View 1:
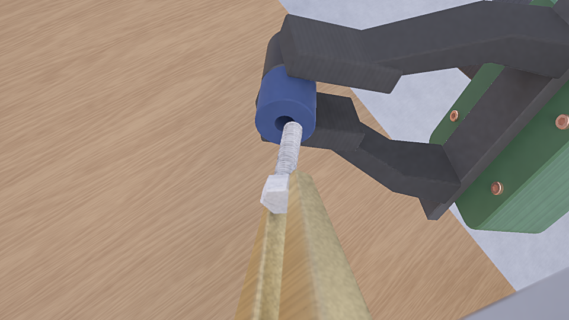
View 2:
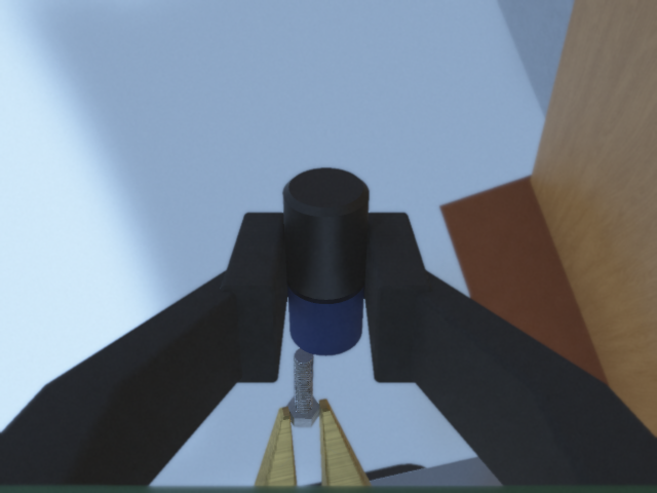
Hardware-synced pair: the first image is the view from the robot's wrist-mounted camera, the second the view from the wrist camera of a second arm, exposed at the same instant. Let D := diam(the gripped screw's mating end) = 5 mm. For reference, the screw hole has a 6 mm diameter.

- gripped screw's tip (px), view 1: (293, 128)
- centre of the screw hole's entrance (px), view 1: (285, 123)
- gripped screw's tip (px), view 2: (303, 355)
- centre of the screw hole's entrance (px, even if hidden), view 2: (326, 329)
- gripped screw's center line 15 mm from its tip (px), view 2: (303, 391)
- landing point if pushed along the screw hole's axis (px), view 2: (303, 332)
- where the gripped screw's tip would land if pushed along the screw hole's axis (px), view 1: (294, 110)
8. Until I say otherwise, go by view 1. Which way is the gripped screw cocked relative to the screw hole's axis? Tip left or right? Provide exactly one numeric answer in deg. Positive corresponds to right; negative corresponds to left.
4
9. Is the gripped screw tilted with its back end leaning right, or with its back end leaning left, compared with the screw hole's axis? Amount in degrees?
4 deg left
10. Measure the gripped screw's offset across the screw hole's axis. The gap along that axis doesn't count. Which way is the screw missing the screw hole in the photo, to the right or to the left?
It's missing it to the right.
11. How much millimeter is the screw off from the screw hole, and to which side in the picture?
2 mm to the right
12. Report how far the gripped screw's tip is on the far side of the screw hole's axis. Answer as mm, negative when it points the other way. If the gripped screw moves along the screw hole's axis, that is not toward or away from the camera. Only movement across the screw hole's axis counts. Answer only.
-5
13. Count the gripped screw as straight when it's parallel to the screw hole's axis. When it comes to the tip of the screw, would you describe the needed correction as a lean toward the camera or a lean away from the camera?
Toward
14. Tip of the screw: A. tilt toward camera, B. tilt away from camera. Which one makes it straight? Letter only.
A
